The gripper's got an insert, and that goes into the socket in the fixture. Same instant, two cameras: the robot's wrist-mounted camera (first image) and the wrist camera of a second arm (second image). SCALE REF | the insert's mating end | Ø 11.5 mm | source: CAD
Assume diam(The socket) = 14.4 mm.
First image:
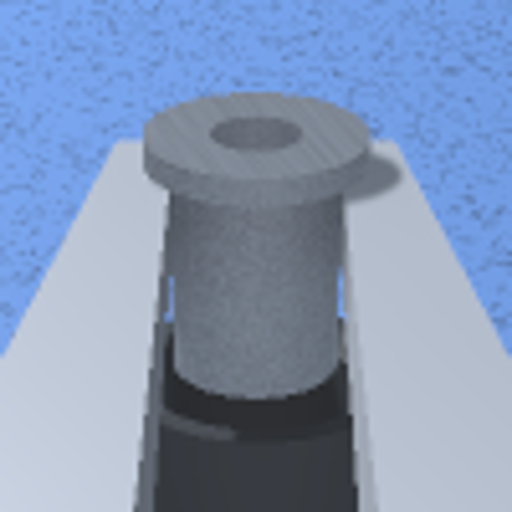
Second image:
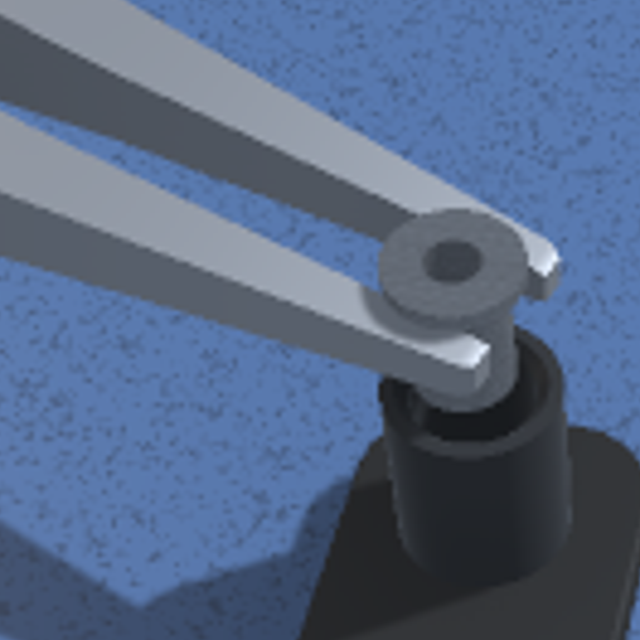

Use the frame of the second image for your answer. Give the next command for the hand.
It's lined up and straight, so slide it straight in.
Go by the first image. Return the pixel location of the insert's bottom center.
[255, 358]
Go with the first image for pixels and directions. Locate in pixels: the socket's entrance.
[260, 370]
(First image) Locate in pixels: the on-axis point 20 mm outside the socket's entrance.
[261, 105]
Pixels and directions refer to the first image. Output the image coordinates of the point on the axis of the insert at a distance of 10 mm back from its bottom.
[255, 227]
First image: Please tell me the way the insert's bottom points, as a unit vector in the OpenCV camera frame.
[-0.01, 0.95, 0.30]
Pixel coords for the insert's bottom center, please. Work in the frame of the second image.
[464, 371]
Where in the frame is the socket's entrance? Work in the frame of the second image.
[471, 386]
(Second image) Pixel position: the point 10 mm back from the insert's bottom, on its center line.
[457, 308]
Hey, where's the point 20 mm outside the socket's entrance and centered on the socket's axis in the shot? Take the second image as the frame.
[458, 255]
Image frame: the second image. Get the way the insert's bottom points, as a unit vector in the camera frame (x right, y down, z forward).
[0.00, 0.59, 0.81]
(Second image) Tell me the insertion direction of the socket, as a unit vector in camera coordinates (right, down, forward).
[0.00, 0.59, 0.81]
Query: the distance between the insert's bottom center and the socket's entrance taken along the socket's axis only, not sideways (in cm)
0.14
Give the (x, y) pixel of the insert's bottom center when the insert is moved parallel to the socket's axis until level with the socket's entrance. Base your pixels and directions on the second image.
[465, 380]
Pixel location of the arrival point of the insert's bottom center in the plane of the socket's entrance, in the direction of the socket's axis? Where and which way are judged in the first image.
[255, 377]
